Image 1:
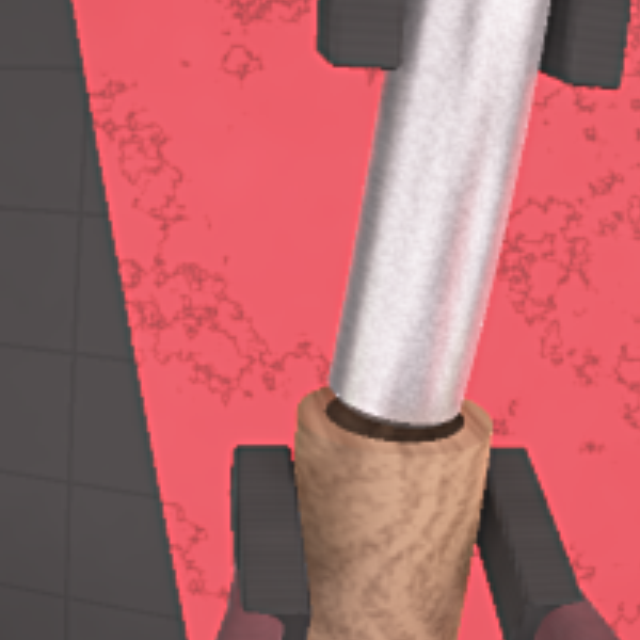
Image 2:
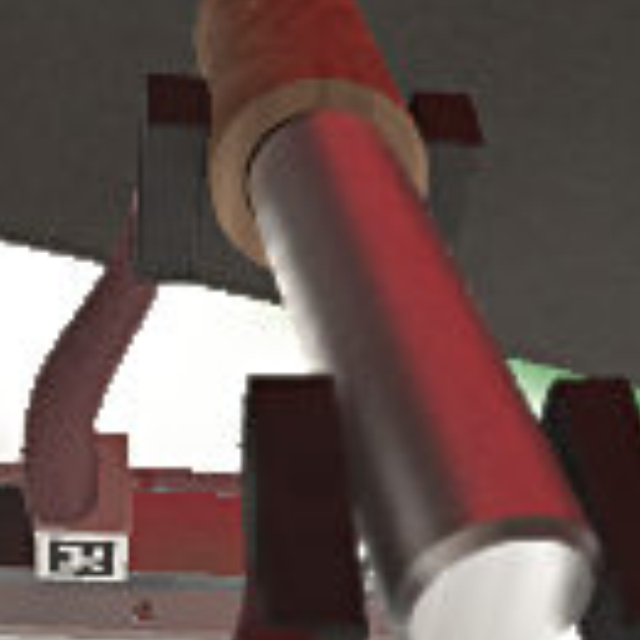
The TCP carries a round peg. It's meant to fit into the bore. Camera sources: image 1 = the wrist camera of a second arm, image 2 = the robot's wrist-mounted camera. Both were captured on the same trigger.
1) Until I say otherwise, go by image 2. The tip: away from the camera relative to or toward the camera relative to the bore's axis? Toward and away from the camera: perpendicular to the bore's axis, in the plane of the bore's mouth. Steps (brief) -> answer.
Image 2: tip at (322, 173), bore at (320, 182)
Image 1: tip at (392, 400), bore at (395, 414)
Let g be the gap along the axis, d the offset away from image 2's camera, and s the offset to the right in image 2
s ≈ 0.6 mm
In image 2 it looks -1.0 mm out along the axis: 0.43 g + 0.9 d = -1.0
In image 1 it looks 1.9 mm out along the axis: 0.93 g - 0.3 d + 0.21 s = 1.9
Solving: g = 1.3 mm, d = -1.8 mm
Answer: Toward
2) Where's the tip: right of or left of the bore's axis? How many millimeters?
Right, 0.6 mm
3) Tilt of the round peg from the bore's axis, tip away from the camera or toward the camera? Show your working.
If it were straight, the round peg would be seen about 25° from end-on
It's seen about 33° from end-on
Its rear end leans 33 - 25 = 8° away from the camera, so its tip points toward the camera
Answer: Toward
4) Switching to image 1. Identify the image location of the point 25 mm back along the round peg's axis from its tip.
(428, 238)
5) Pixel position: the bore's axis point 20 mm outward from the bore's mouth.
(406, 280)
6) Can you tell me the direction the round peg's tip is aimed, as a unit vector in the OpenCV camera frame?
[-0.11, 0.89, 0.45]
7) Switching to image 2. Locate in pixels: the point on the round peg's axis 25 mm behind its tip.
(368, 280)
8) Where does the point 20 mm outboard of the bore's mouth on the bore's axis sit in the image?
(339, 251)
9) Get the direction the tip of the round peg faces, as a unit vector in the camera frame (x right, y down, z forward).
[-0.09, -0.59, 0.80]
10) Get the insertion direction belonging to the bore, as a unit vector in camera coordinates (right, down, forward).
[0.01, -0.51, 0.86]
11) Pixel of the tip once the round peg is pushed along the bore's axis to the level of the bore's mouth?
(321, 169)
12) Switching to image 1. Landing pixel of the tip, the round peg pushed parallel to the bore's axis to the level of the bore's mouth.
(391, 409)
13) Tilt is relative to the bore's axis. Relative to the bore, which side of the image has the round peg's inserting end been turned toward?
Left
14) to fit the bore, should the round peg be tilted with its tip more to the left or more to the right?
right
